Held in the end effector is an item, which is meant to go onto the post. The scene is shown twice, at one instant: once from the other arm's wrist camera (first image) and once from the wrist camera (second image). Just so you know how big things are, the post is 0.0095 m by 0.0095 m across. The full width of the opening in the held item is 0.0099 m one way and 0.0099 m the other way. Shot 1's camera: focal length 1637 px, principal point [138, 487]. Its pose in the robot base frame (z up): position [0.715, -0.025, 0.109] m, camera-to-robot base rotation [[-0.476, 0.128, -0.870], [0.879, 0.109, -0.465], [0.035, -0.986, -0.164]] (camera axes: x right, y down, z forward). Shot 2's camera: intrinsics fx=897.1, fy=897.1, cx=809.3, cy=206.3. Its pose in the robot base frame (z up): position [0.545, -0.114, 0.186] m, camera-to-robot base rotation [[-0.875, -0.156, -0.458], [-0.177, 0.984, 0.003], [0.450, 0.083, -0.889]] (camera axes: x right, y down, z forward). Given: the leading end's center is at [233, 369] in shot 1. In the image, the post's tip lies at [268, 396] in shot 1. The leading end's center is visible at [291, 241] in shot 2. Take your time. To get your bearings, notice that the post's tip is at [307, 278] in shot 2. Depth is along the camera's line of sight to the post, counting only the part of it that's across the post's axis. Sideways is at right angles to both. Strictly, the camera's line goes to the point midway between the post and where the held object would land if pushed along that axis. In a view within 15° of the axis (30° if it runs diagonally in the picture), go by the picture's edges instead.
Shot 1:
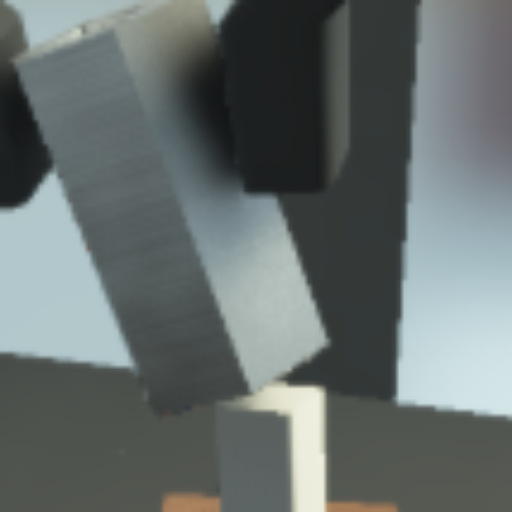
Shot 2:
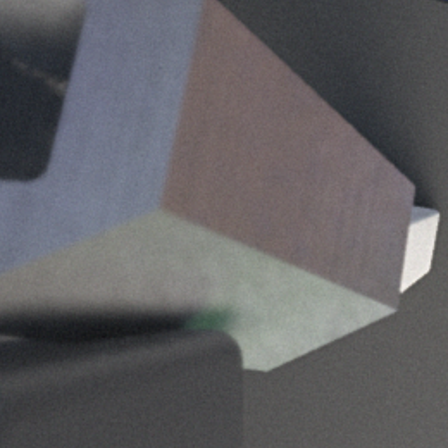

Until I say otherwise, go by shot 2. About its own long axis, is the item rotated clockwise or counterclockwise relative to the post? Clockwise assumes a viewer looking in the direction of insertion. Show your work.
Across its leading end, its midline runs from [269, 363] to [310, 127]
Matched to the post, that would run from [257, 362] to [322, 128]
So it's rolled about 5° counterclockwise
Answer: Counterclockwise
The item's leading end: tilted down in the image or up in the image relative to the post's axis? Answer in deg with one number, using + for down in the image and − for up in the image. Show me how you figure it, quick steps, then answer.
Leading end at [291, 241]
30 mm back along its center line: [84, 140]
If it were straight, that would be at [138, 285]
The difference has a component of 158.3 px up in the image
At about 17.45 px/mm, that's 158.3 / 17.45 = 9.1 mm
Its rear end leans asin(9.1 / 30) = 18° that way, so its leading end points down in the image
Answer: 18
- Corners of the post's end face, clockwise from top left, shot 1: [212, 405], [248, 381], [324, 388], [291, 413]
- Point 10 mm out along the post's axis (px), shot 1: [265, 309]
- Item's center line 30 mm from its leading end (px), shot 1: [136, 113]
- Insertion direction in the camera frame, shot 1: [0.06, 0.94, 0.34]
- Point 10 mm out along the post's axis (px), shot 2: [273, 293]
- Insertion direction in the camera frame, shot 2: [-0.26, -0.05, 0.96]
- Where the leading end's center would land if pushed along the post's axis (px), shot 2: [301, 238]
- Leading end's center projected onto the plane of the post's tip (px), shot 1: [234, 396]
